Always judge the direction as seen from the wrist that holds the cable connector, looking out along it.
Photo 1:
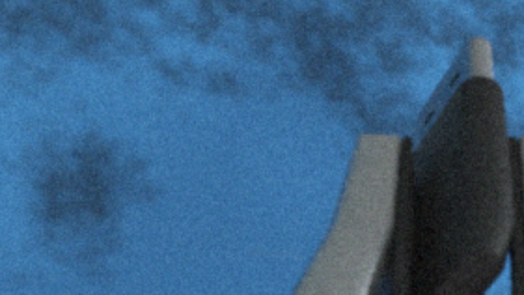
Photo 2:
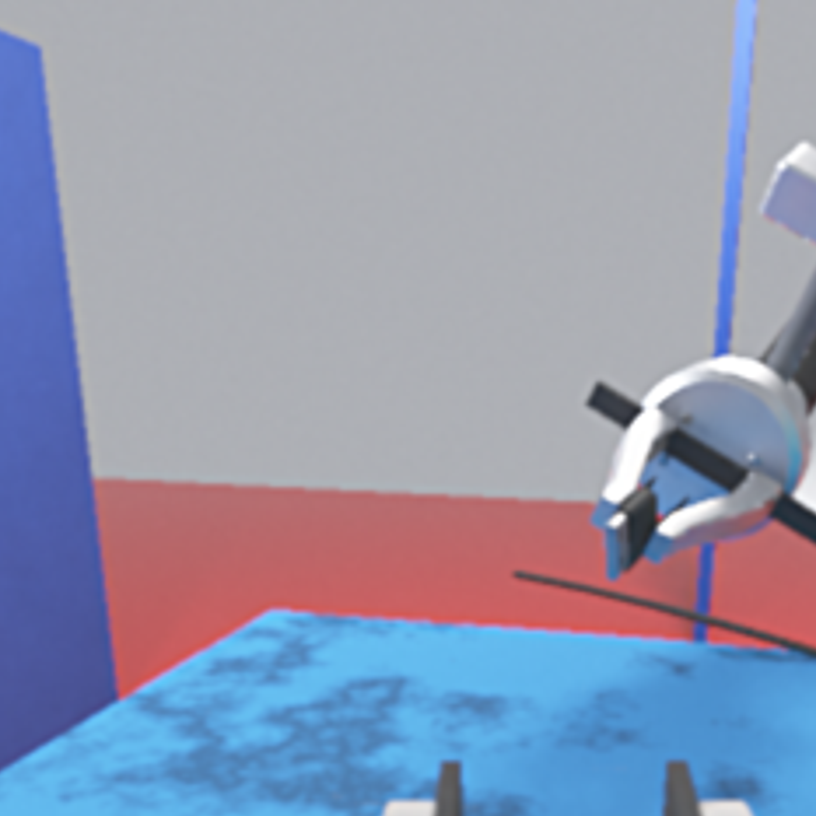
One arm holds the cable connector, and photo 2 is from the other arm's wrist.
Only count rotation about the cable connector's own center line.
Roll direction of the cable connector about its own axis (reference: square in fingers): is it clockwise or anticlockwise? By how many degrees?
28° clockwise
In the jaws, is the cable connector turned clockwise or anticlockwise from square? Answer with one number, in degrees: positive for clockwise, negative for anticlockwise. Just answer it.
28
